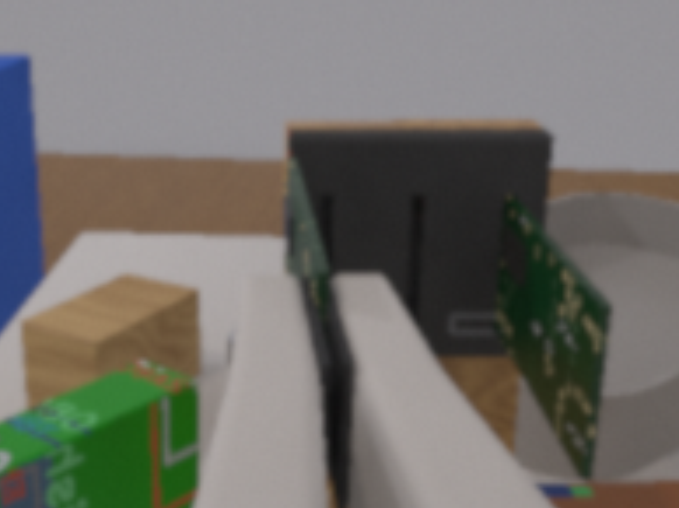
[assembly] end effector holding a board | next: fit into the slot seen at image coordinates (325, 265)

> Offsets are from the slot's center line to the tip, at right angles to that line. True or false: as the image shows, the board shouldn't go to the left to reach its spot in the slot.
True
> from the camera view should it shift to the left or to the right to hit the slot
to the right
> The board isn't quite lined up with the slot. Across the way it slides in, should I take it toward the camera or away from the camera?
away
